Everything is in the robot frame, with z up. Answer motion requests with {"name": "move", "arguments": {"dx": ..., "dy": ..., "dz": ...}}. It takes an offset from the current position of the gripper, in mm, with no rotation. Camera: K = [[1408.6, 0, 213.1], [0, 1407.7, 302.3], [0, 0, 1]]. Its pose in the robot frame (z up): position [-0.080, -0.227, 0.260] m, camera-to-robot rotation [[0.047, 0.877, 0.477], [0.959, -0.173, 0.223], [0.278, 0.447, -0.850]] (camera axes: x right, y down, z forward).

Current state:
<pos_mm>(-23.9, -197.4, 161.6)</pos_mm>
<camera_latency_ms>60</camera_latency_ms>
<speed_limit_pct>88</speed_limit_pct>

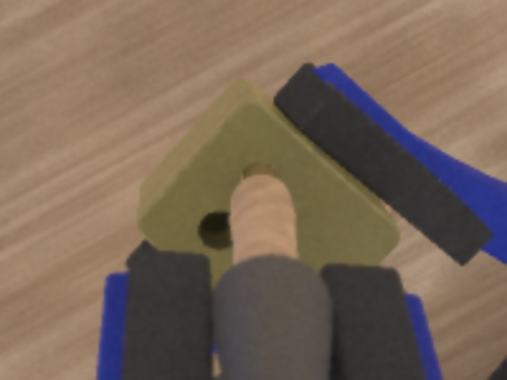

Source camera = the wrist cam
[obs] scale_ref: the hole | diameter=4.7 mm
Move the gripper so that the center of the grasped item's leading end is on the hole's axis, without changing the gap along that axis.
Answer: {"name": "move", "arguments": {"dx": 6.0, "dy": -4.9, "dz": 0.0}}
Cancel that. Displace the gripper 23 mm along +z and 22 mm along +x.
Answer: {"name": "move", "arguments": {"dx": 22.0, "dy": 0.0, "dz": 23.0}}
